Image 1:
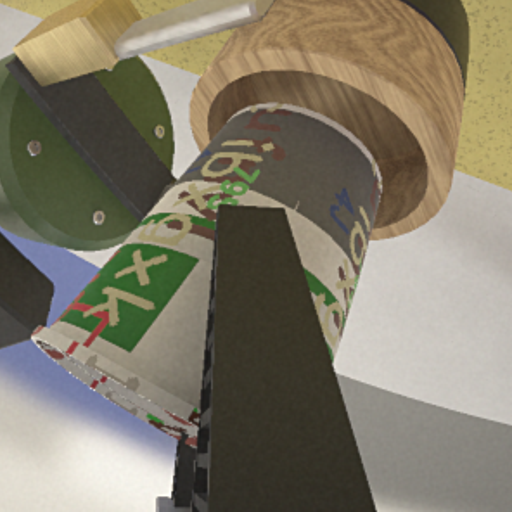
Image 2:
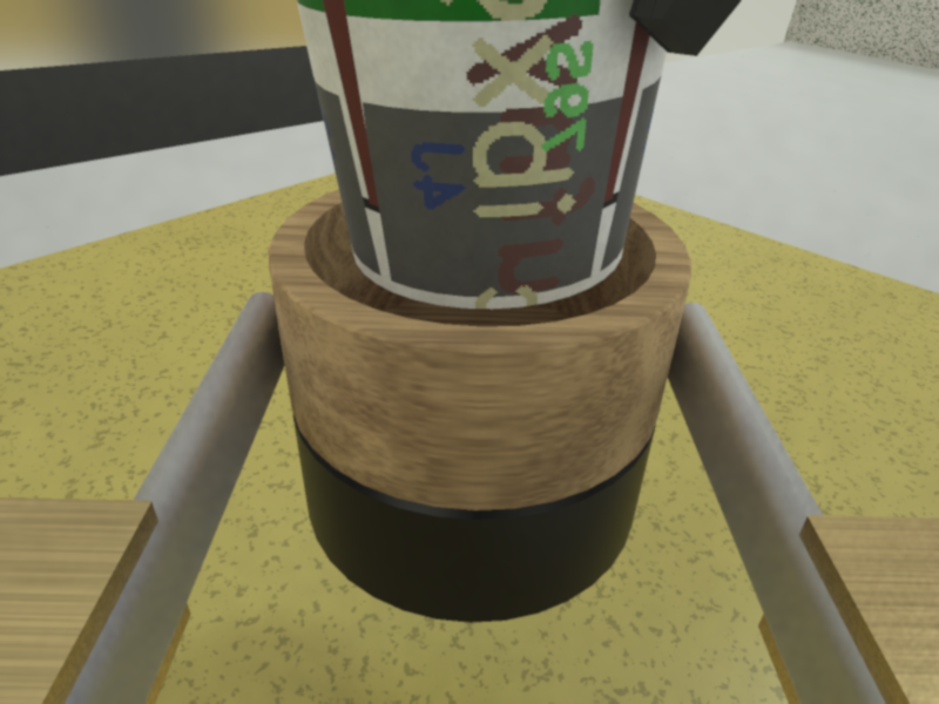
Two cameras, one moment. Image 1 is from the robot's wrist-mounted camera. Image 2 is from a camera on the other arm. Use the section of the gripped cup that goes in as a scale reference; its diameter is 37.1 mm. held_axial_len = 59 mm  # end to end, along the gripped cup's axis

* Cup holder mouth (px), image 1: (312, 162)
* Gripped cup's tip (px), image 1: (299, 169)
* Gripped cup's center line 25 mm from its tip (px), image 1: (249, 262)
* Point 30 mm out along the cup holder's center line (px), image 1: (258, 283)
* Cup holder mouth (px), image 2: (480, 236)
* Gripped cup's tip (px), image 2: (487, 240)
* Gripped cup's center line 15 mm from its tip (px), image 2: (486, 131)
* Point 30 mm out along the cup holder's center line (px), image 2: (488, 3)
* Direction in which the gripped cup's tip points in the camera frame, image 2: [0.02, 0.82, 0.57]
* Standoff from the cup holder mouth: 1.0 mm
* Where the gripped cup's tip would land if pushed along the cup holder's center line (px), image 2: (486, 246)
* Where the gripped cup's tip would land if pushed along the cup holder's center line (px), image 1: (300, 166)
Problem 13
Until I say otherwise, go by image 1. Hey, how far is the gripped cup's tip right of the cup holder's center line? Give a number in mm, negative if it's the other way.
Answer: -2.1
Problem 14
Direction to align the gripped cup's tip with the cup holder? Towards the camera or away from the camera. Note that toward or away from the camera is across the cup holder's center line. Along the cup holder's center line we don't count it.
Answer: Towards
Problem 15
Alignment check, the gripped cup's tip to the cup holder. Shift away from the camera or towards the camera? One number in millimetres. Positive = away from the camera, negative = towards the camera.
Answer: -2.9
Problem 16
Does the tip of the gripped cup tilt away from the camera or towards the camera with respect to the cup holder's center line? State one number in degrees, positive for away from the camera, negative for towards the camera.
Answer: +1
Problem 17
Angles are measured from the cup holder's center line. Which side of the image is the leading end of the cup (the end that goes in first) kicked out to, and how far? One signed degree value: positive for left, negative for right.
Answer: -2°
